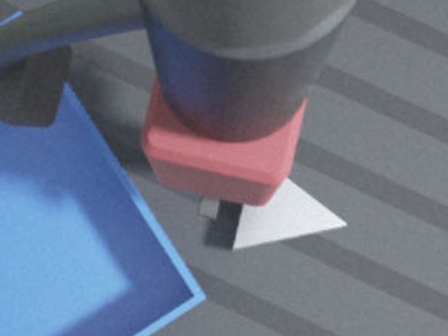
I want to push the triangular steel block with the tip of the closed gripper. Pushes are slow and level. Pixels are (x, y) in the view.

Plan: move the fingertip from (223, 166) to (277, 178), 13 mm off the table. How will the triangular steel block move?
It slides, and turns clockwise by about 30° (seen from above).
